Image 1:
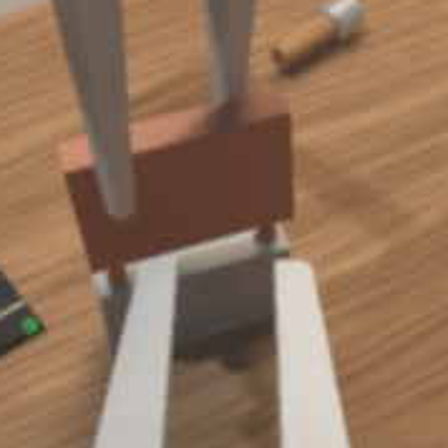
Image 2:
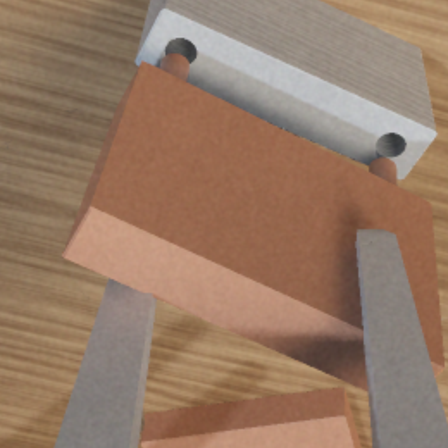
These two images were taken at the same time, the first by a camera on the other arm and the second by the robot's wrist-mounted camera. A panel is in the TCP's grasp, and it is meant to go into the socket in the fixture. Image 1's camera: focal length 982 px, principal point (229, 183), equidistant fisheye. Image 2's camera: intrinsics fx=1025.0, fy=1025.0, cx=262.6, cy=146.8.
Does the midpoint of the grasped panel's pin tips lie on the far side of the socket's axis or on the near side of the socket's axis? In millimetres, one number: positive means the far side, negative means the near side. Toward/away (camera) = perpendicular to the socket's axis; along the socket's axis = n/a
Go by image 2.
3.0
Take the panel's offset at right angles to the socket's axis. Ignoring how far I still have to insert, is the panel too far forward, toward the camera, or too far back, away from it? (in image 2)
It's too far back.
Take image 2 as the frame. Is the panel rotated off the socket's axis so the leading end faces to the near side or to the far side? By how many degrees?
far side, 0.8 deg
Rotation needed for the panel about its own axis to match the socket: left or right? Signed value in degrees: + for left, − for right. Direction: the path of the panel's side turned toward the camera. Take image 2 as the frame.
1.2
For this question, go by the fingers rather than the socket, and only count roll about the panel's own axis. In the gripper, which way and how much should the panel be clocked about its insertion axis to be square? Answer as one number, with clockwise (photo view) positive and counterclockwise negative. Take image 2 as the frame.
-27.1°
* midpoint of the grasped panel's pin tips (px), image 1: (193, 260)
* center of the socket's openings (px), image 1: (190, 255)
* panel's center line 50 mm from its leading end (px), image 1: (174, 139)
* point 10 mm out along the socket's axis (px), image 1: (188, 233)
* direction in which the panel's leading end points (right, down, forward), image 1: [0.07, 0.68, 0.73]
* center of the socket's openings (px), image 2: (288, 100)
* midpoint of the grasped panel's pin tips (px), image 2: (281, 117)
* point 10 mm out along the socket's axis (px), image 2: (288, 129)
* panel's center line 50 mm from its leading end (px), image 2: (259, 295)
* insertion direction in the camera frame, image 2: [0.03, -0.58, 0.81]
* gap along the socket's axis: 1.5 mm
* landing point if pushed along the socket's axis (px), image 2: (281, 112)
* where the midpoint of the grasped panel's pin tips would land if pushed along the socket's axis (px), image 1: (194, 263)
